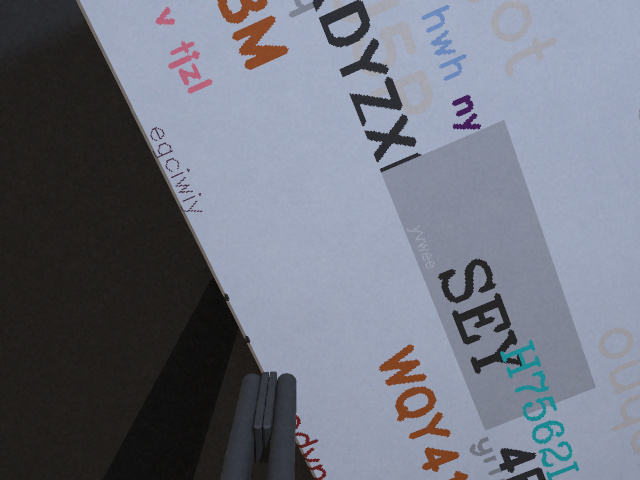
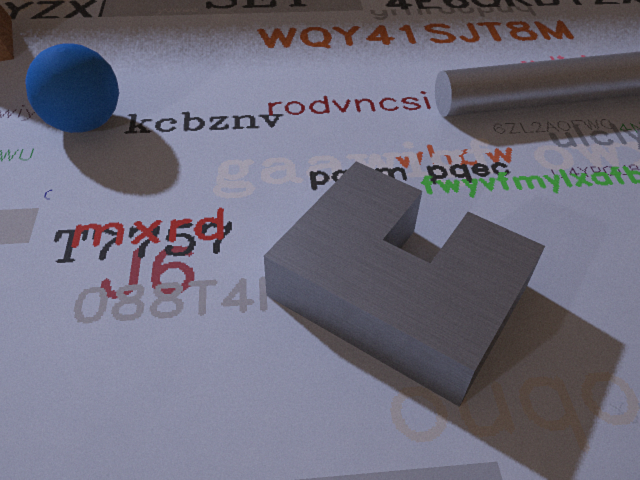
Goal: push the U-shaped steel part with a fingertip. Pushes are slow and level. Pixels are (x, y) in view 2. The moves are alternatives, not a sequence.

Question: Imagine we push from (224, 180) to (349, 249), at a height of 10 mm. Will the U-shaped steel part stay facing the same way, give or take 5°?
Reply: Yes.

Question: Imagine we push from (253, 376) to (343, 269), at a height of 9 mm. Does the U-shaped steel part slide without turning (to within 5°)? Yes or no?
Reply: No

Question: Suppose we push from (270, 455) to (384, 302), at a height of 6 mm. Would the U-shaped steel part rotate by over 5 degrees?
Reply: No

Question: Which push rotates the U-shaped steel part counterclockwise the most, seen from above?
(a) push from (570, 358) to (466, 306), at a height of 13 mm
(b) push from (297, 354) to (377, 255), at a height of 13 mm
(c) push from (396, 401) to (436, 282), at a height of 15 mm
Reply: (c)

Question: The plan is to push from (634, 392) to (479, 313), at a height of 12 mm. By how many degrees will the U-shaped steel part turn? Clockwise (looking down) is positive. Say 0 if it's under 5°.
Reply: 0

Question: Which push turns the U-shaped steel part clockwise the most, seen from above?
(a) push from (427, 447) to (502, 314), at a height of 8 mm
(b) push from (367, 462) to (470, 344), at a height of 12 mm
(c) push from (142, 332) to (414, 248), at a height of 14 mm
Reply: (c)
